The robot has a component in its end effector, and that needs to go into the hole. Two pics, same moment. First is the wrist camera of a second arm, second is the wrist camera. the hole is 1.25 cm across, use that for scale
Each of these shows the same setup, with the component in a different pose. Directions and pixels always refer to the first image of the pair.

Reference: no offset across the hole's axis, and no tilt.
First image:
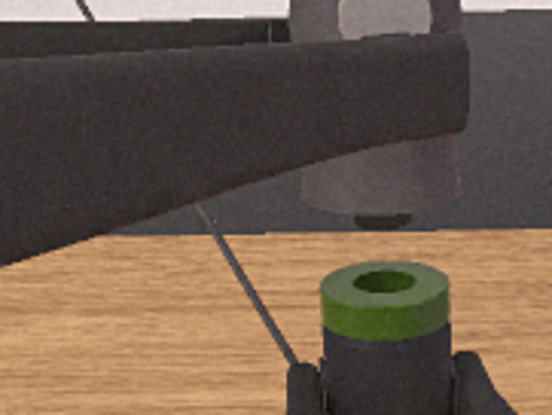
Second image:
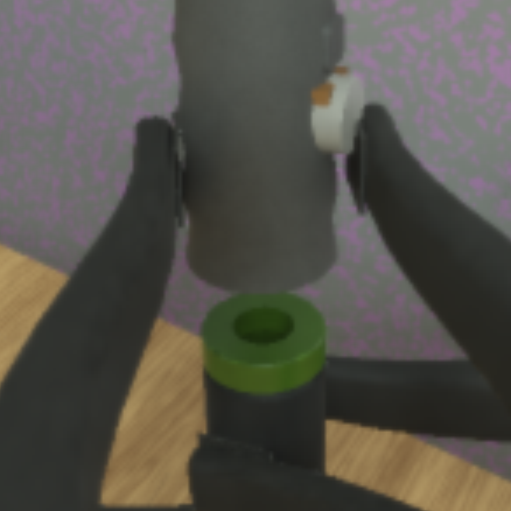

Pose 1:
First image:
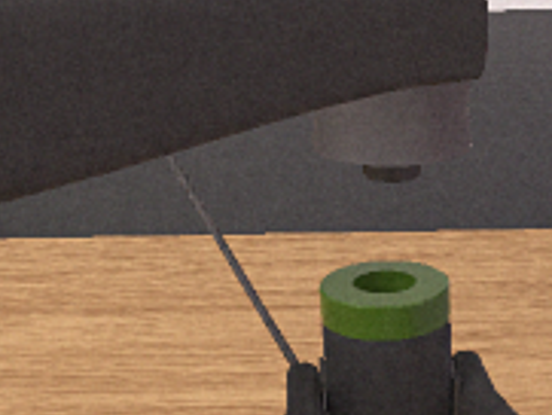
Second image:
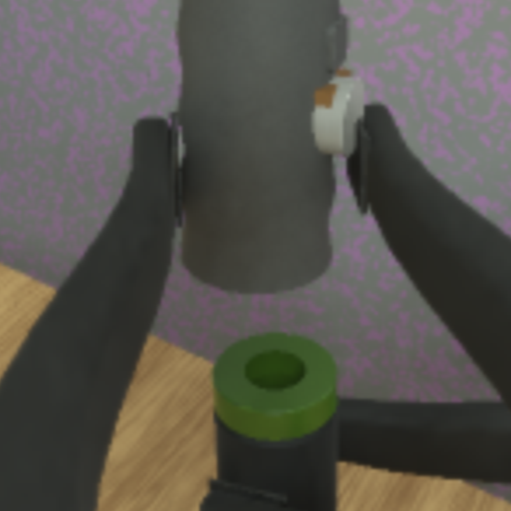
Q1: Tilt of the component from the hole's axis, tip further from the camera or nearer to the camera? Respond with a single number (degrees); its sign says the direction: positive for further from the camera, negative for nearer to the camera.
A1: +2
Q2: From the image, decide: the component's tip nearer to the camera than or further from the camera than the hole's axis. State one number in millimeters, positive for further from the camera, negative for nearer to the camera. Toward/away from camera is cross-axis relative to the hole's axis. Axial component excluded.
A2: +4.8
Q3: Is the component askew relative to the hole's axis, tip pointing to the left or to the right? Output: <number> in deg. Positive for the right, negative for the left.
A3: -1
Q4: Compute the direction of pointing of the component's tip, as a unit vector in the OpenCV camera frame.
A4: [0.00, 0.88, 0.47]

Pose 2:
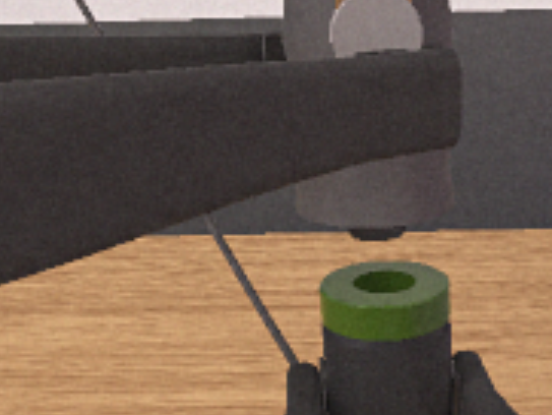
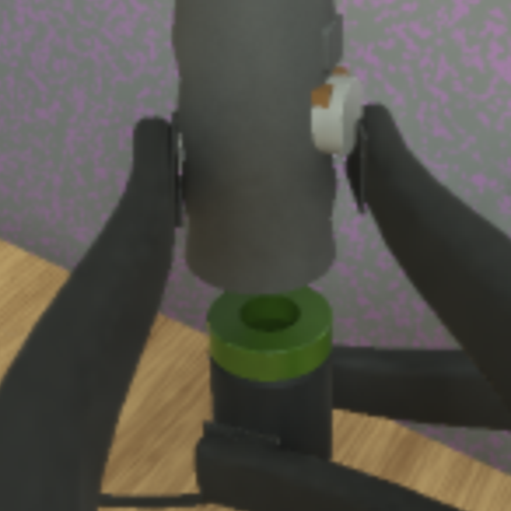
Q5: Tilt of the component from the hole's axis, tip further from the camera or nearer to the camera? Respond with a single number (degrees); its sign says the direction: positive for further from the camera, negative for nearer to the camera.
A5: 0
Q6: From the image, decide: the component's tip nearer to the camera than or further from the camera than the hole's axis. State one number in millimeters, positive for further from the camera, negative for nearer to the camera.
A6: +1.2
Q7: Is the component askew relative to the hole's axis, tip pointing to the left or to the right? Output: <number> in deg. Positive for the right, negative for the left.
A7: 0
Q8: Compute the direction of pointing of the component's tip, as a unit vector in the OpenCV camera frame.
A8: [0.03, 0.90, 0.44]

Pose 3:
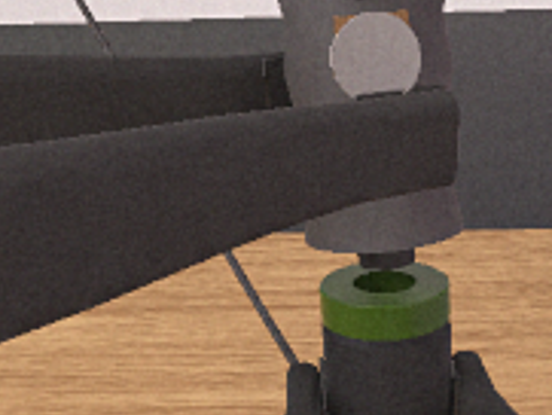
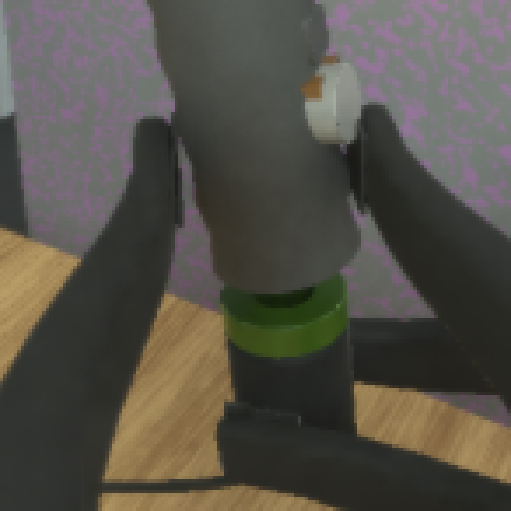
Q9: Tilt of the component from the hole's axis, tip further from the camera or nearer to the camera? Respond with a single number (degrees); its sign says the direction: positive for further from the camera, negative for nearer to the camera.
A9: -5
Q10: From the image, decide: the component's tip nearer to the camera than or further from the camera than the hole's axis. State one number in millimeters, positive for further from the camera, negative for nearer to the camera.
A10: -1.8
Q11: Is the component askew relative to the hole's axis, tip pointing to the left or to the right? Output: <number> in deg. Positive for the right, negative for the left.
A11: +3
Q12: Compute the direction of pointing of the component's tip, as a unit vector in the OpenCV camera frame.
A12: [0.09, 0.93, 0.36]

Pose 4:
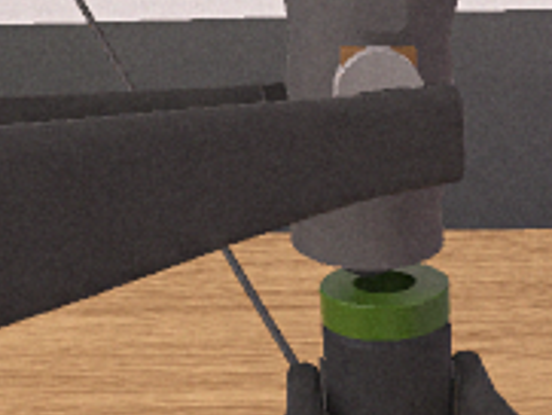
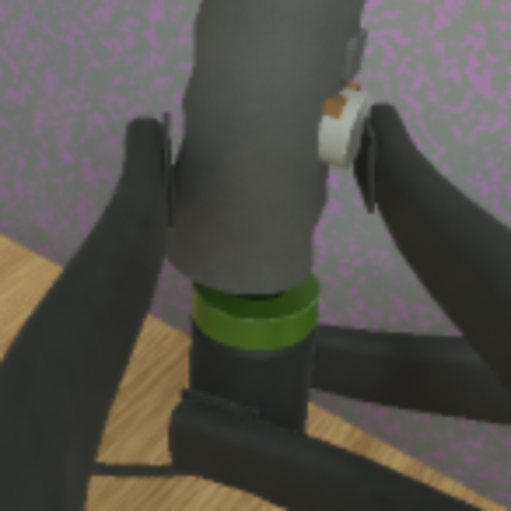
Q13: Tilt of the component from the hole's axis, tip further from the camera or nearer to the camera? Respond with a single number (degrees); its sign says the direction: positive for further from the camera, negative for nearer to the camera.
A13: +5
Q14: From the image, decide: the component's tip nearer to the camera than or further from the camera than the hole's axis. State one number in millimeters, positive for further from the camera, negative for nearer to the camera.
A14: +3.8
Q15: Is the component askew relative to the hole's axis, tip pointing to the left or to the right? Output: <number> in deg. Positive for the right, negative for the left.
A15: -3
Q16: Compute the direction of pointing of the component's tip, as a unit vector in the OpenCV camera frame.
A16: [-0.03, 0.86, 0.52]

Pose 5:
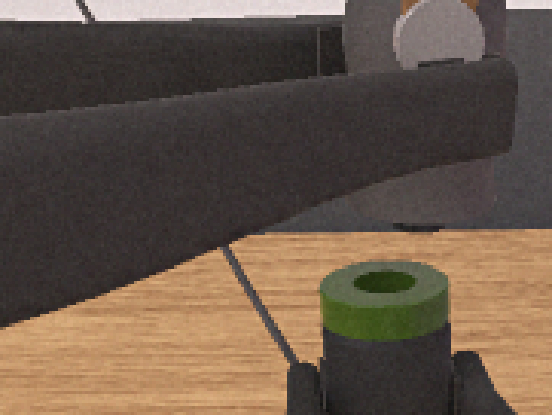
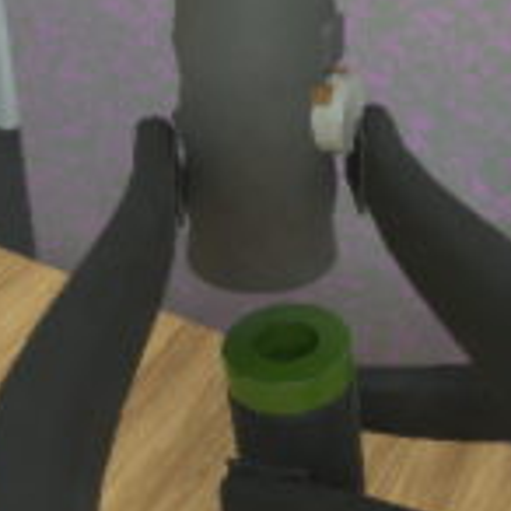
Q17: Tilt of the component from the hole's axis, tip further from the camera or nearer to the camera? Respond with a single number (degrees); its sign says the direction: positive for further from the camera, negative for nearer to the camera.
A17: +4
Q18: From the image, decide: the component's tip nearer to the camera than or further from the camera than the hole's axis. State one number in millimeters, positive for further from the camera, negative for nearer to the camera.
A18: +7.7
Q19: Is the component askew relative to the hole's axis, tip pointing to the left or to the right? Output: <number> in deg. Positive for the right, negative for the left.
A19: -3
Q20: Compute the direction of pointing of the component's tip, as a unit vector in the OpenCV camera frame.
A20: [-0.02, 0.86, 0.50]
